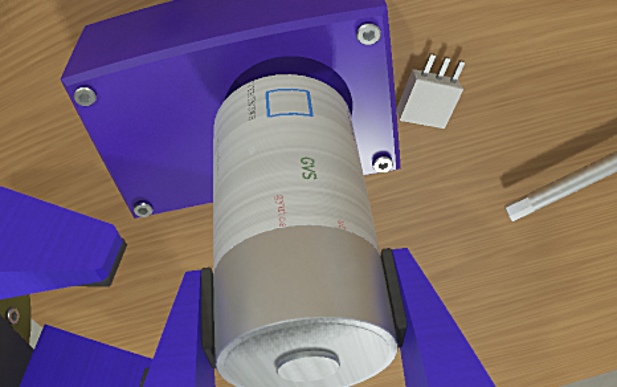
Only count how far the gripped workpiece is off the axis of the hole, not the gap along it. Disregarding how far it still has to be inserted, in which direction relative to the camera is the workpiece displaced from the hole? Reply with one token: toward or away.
toward
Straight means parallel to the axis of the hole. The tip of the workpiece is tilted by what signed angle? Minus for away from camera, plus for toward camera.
+5°
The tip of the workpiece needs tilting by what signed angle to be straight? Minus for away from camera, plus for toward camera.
-5°
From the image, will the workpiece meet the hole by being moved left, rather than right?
No
